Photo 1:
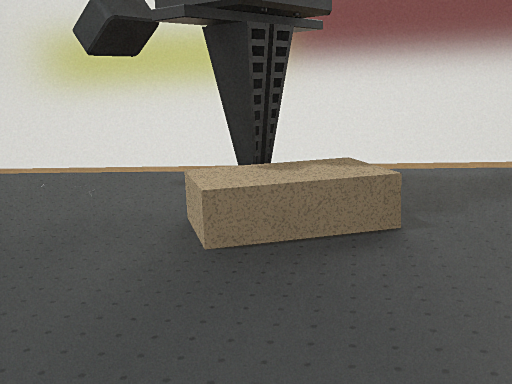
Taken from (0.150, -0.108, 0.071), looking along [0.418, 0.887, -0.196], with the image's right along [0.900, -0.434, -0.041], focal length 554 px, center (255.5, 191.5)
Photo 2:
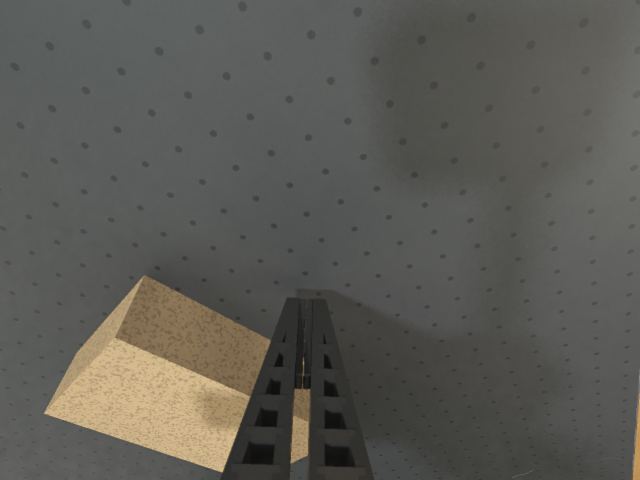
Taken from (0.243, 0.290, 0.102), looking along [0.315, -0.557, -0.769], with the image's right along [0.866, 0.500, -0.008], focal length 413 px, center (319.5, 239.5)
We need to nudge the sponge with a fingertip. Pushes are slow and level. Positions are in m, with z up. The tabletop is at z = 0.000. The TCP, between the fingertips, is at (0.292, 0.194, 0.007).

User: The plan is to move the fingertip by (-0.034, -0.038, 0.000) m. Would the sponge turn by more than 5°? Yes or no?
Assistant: Yes
